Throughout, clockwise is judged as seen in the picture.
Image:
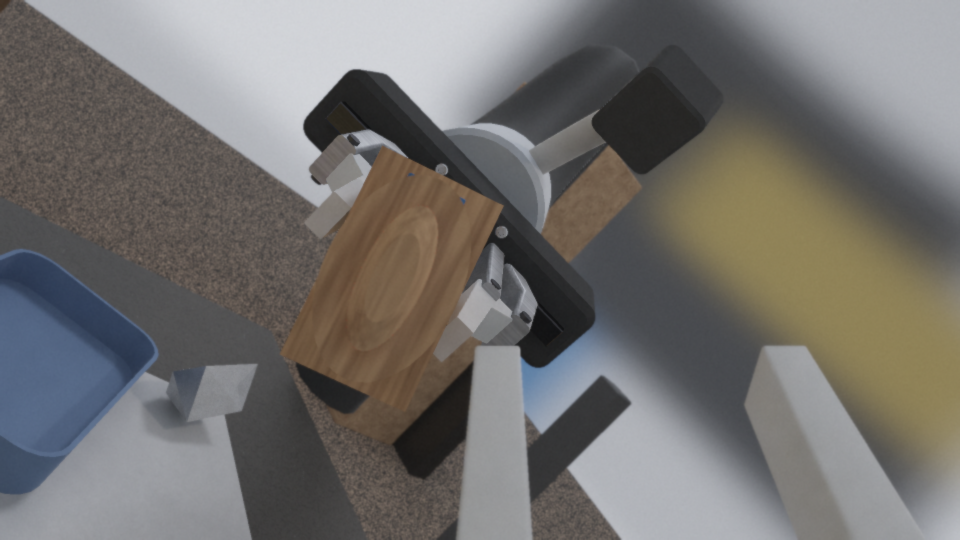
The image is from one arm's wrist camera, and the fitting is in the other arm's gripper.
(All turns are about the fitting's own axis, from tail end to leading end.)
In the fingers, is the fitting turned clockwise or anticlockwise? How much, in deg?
anticlockwise, 20.0°
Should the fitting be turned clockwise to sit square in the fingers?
yes
